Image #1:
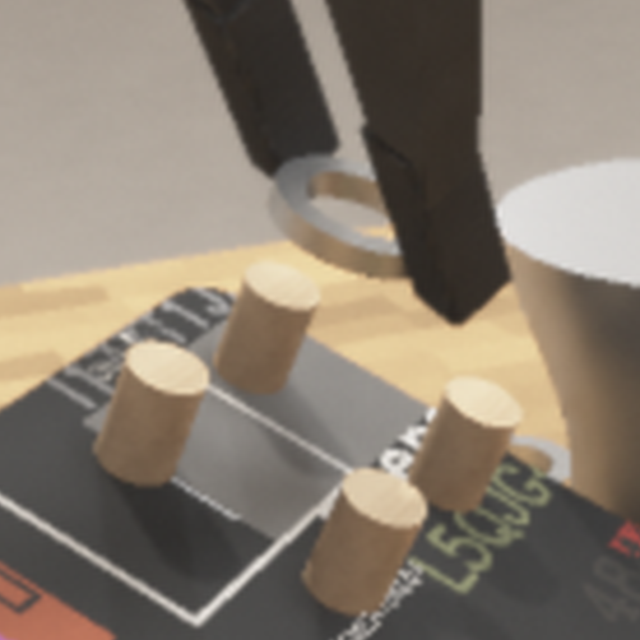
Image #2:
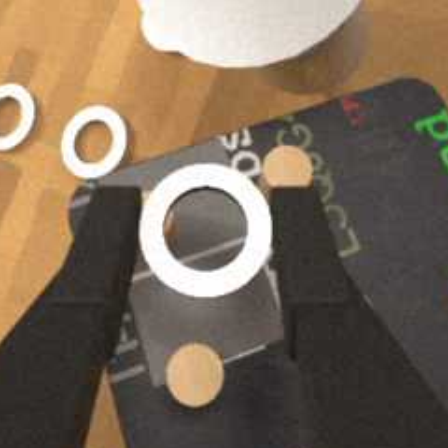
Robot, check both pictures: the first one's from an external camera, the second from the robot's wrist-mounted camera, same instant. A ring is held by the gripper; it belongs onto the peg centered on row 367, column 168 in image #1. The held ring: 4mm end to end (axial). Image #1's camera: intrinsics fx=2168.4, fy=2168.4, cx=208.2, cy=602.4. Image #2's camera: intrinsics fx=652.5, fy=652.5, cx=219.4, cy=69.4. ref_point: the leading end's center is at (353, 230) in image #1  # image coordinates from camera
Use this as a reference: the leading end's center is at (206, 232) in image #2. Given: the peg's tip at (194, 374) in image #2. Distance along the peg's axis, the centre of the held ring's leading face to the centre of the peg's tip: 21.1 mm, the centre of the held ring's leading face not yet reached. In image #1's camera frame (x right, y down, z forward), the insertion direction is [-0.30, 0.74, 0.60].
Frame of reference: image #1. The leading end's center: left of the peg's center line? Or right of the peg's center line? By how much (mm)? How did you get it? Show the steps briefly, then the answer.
Leading end at (353, 230), peg at (168, 367)
Gap along the axis ≈ 21.1 mm
Pushed straight on, it lands at (307, 345)
Its miss has a component of 121.9 px right
Scale that way ≈ 6.65 px/mm
Offset = 121.9 / 6.65 = 18.3 mm
Answer: right, 18.3 mm
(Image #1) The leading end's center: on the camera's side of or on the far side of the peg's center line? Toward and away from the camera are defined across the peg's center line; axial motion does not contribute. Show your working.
Leading end at (353, 230), peg at (168, 367)
Gap along the axis ≈ 21.1 mm
Pushed straight on, it lands at (307, 345)
Its miss has a component of 70.1 px away from the camera
Scale that way ≈ 3.43 px/mm
Offset = 70.1 / 3.43 = 20.4 mm
Answer: far side
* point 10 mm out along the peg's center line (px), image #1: (188, 311)
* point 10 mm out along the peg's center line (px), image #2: (194, 373)
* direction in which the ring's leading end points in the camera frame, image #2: [0.00, 0.43, 0.90]
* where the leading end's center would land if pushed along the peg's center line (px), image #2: (205, 250)
